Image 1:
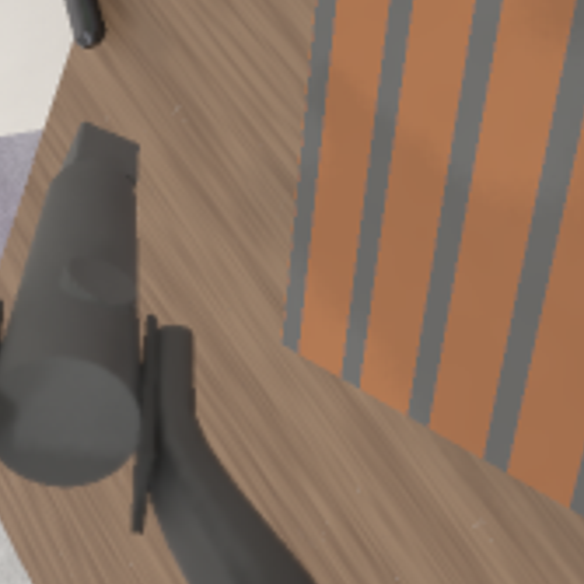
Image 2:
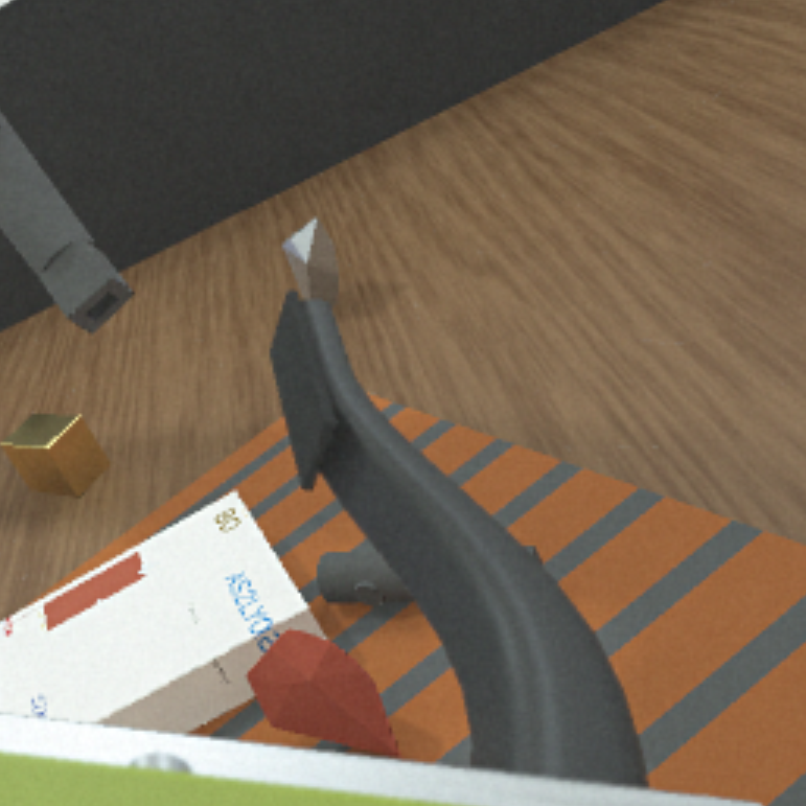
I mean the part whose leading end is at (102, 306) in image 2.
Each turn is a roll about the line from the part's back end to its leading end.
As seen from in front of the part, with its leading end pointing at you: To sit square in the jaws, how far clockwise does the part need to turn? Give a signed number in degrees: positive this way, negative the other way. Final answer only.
18
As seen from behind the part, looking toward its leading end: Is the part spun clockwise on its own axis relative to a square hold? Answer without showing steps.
Yes
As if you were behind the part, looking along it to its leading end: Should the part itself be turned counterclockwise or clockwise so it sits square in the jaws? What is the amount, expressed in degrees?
18° counterclockwise
